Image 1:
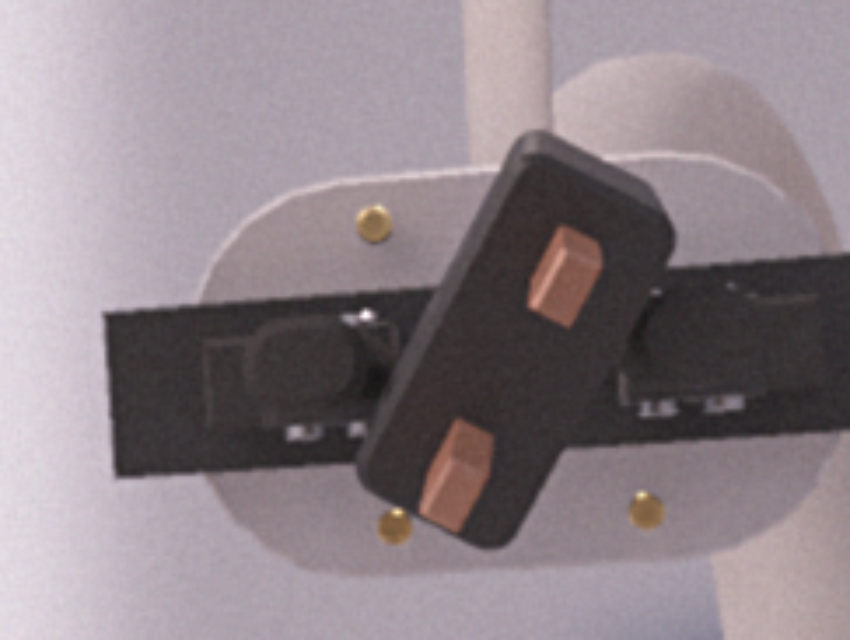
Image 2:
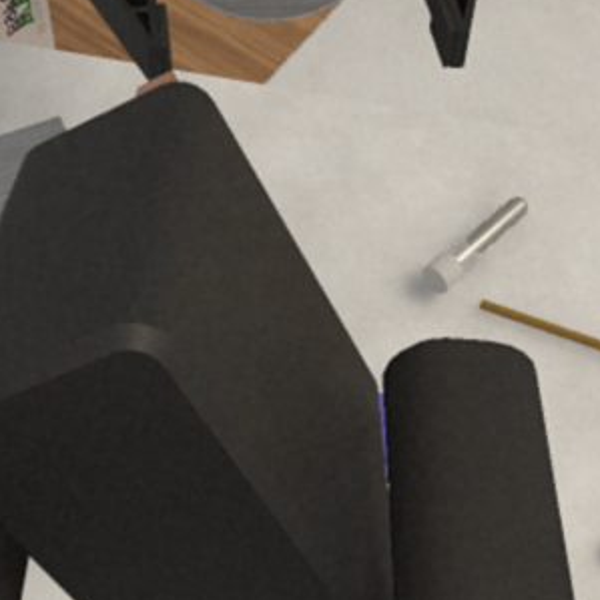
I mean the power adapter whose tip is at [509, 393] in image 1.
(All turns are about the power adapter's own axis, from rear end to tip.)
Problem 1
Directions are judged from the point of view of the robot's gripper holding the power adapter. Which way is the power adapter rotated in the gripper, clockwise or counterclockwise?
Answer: counterclockwise
